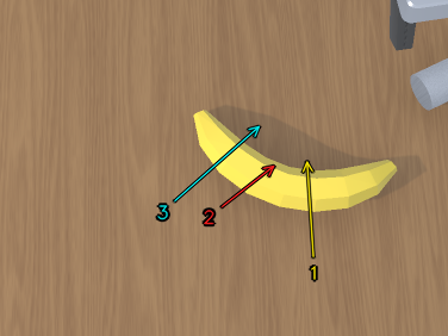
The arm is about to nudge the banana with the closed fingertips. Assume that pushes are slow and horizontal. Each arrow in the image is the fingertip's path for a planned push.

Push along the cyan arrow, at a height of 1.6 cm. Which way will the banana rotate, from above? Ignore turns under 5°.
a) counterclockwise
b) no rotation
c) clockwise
c
